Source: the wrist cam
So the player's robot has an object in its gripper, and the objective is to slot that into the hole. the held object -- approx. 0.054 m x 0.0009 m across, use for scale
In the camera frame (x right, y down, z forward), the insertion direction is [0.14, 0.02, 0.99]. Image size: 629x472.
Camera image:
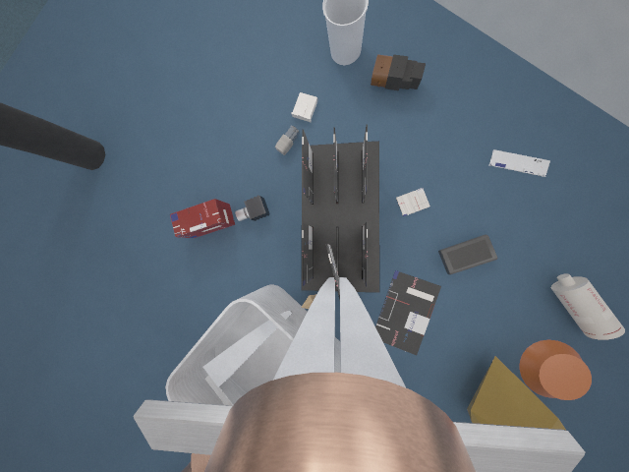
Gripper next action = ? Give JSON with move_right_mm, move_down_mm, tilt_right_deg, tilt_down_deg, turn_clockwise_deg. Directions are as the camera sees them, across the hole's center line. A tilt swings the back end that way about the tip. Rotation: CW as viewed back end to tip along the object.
{"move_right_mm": 0.3, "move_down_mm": -18.3, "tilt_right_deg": -3, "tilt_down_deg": 0, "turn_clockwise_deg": 14}

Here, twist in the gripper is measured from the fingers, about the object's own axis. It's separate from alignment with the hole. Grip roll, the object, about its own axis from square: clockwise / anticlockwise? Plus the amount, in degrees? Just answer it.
14 deg anticlockwise

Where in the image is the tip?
(336, 270)

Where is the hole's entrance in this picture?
(337, 252)

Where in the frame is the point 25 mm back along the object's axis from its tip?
(336, 273)

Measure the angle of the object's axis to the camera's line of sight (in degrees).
6

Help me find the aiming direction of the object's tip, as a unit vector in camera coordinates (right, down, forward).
[0.10, 0.02, 1.00]

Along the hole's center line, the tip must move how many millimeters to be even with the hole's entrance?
Hard to tell when looking along the axis: about 0 to 16 mm. A side view would settle it.

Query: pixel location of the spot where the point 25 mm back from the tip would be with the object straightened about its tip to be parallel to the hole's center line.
(335, 273)

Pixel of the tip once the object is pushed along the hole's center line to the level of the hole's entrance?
(337, 270)
